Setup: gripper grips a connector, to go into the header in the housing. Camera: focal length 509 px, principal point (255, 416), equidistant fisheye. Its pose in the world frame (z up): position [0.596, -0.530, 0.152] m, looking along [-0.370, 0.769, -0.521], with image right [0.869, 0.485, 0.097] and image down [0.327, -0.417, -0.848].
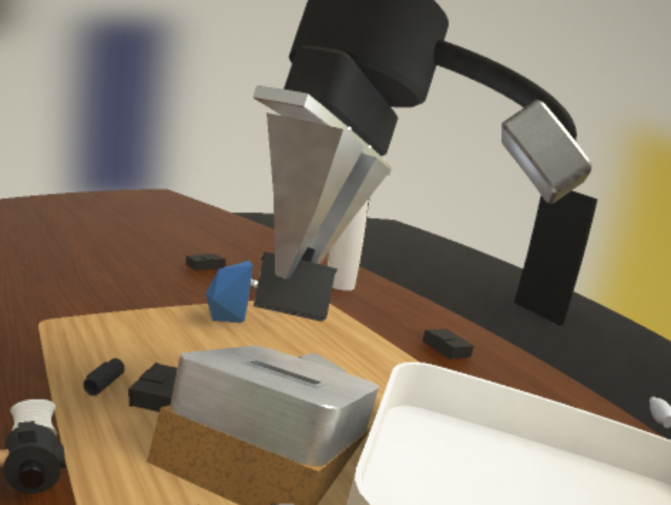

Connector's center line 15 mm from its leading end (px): (294, 284)

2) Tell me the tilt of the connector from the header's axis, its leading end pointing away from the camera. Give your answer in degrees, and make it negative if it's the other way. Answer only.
-16

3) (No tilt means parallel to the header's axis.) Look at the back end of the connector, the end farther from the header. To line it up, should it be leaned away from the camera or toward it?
Toward it
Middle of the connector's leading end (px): (289, 312)
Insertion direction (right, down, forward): [-0.23, 0.93, 0.29]
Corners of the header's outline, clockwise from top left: (246, 361), (256, 360), (322, 382), (314, 384)
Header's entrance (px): (284, 371)

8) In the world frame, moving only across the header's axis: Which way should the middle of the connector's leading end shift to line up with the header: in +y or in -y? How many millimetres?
-y, 9 mm
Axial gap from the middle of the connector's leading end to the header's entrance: 28 mm
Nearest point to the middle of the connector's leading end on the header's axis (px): (298, 316)

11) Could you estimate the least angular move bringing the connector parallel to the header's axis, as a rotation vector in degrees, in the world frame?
[14, 8, -2]

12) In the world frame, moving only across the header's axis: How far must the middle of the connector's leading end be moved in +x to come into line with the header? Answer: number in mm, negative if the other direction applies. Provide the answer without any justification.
9

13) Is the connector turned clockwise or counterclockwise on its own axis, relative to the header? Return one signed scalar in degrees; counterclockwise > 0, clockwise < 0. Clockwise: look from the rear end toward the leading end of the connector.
28

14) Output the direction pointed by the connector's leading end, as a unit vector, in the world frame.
[0.14, -0.49, -0.86]
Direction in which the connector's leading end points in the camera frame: [-0.20, 0.98, 0.02]
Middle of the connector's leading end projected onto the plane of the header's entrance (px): (276, 365)

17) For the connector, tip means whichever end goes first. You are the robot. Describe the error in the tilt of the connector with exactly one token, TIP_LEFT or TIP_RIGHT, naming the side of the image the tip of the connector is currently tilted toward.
TIP_RIGHT

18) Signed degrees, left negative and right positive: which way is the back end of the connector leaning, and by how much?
-3°

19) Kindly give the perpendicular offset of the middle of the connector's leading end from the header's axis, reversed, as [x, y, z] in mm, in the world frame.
[8.8, -9.3, 2.7]

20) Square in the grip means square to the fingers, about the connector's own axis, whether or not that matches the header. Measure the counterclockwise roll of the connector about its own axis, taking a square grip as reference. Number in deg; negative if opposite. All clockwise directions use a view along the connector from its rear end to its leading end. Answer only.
31

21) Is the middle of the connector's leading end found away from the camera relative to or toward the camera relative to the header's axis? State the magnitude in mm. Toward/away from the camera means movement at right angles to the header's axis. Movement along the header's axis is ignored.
Can't tell exactly from this view: somewhere between 4 mm away and 19 mm away. I'd look again from closer, or from another side.
